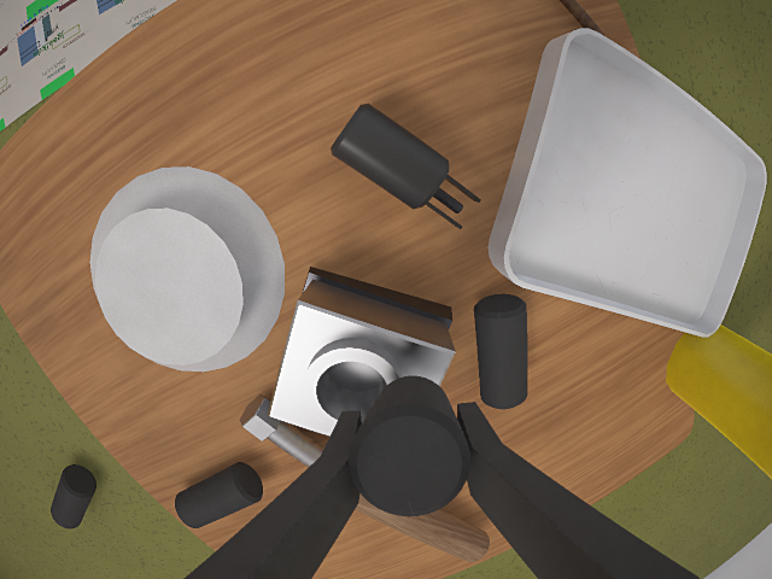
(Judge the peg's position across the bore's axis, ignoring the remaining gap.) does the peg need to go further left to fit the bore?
yes
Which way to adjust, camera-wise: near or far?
Far.
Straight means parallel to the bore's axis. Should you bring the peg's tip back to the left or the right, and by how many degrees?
The left, 5°
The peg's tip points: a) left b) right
b
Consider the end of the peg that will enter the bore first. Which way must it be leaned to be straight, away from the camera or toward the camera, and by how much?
Toward the camera, 22°
